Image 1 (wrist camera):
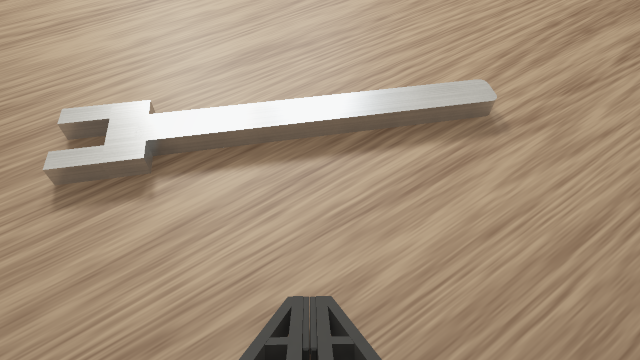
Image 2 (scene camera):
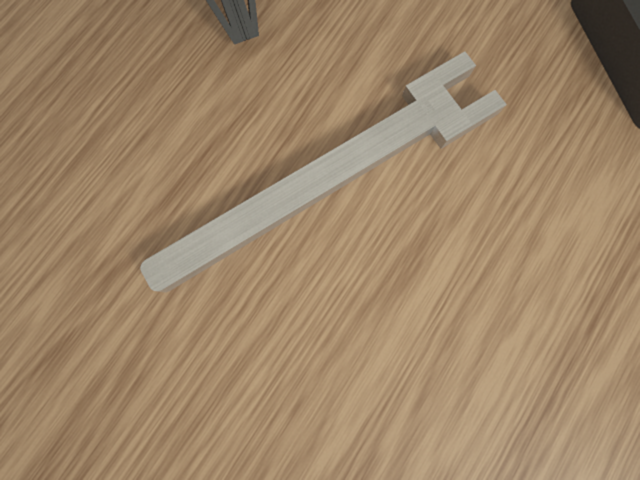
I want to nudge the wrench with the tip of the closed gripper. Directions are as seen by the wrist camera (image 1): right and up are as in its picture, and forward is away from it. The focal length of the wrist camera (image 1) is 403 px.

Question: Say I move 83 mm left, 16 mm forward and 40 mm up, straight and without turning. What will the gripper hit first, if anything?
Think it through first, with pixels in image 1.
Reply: Path of the gripper's tip: (309, 305) to (66, 173)
Height above the table: 5 mm to 15 mm
Nothing is in the way.
Answer: Nothing

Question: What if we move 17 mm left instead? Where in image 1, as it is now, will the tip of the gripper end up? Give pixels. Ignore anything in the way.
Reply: (252, 305)
